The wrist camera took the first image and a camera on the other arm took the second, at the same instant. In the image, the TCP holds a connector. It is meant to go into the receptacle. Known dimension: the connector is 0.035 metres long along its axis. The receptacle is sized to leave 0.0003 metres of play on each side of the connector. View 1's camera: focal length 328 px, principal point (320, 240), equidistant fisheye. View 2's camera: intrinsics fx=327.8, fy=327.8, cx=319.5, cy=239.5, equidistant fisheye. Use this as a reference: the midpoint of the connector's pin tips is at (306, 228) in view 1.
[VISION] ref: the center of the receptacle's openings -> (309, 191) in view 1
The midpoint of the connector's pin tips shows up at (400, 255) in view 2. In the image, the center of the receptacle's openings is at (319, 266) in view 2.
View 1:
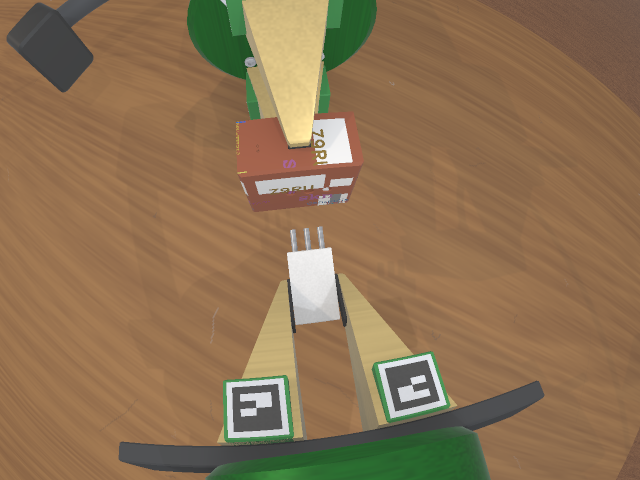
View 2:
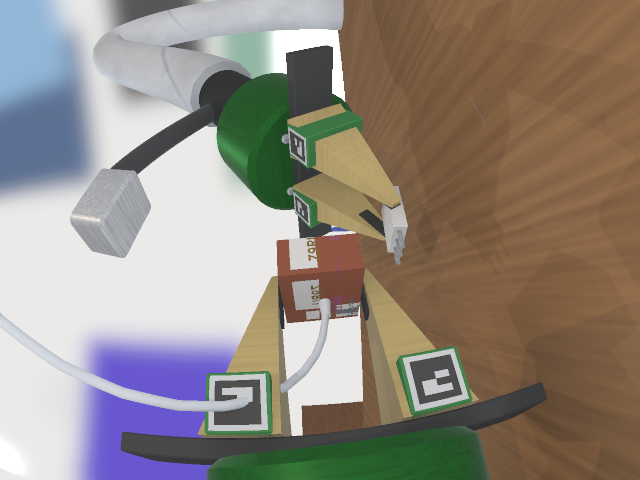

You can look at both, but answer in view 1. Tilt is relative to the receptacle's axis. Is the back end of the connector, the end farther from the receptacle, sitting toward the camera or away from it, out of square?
Away from it
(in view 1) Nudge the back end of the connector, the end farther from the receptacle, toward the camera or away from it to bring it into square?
Toward the camera
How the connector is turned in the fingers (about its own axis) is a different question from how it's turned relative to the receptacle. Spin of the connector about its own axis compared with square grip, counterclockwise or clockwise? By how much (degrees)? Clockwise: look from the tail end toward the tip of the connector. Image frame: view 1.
0.0°
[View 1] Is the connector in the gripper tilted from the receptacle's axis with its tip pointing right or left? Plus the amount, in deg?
right, 0.3°
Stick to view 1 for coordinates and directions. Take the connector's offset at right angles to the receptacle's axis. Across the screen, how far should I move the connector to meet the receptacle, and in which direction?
2.4 mm to the right
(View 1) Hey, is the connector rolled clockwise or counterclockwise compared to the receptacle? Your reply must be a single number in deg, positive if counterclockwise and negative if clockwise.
0.0
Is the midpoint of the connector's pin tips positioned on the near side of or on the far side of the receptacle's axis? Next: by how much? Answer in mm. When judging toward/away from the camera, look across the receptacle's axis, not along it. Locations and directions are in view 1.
far side, 32.5 mm
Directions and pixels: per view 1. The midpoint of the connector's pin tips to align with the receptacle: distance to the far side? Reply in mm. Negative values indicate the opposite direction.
-32.5
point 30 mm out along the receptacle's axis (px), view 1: (323, 299)
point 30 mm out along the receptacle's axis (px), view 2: (312, 214)
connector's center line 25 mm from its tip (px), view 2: (392, 212)
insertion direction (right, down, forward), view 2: [0.11, 0.73, -0.68]
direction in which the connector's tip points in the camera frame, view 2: [-0.02, 0.73, -0.68]
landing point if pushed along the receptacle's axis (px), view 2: (401, 257)
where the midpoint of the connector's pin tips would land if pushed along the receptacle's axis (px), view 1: (305, 224)
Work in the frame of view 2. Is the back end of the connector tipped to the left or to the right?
right
